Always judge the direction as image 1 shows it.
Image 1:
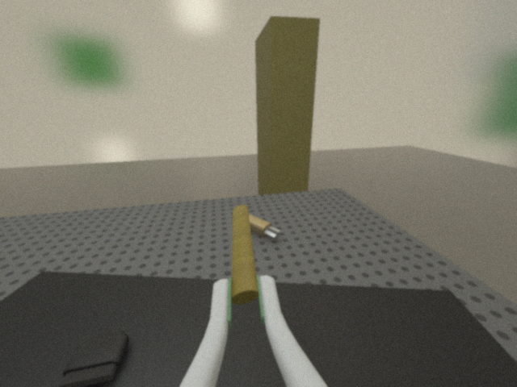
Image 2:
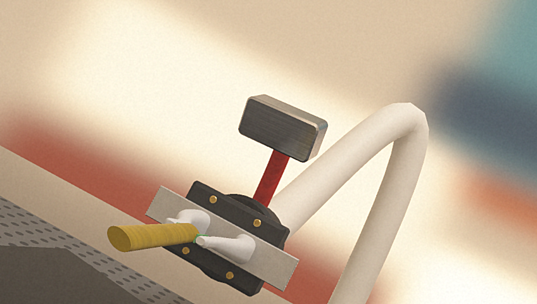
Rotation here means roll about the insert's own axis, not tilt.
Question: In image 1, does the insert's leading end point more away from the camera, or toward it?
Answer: away
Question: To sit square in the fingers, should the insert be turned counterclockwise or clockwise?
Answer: clockwise
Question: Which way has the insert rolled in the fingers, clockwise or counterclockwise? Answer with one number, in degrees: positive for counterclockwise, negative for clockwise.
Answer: 18
